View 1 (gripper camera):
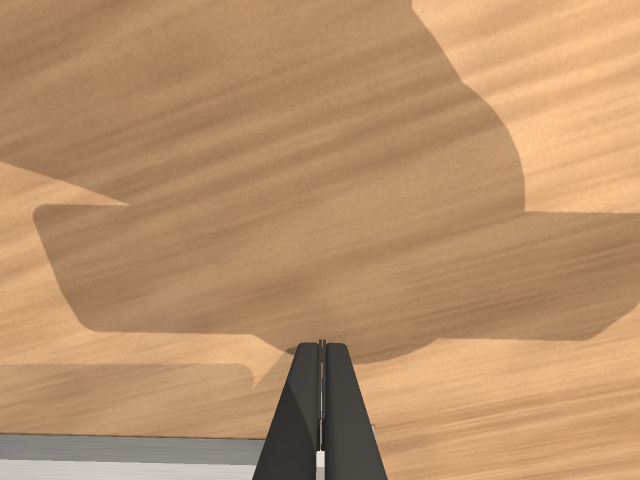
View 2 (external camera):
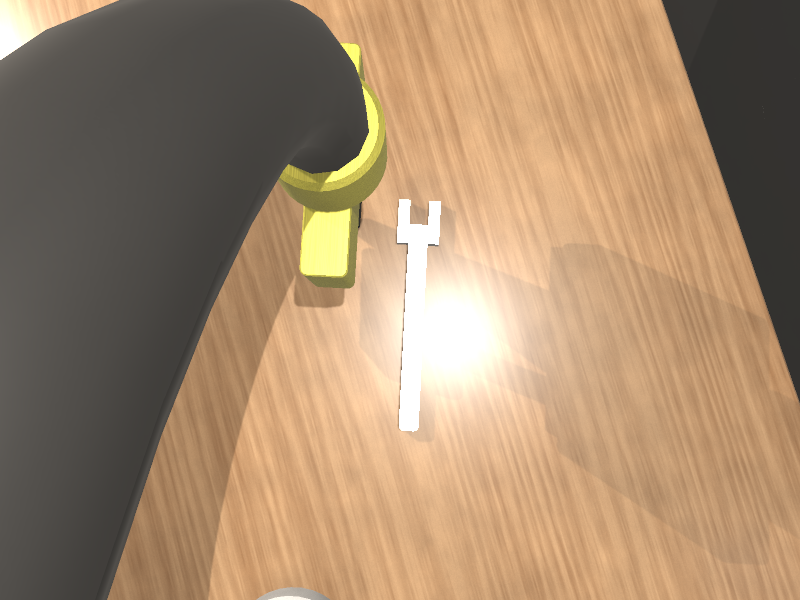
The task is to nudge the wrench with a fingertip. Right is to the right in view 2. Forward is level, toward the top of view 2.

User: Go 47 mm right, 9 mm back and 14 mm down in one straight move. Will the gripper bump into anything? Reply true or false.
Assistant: true
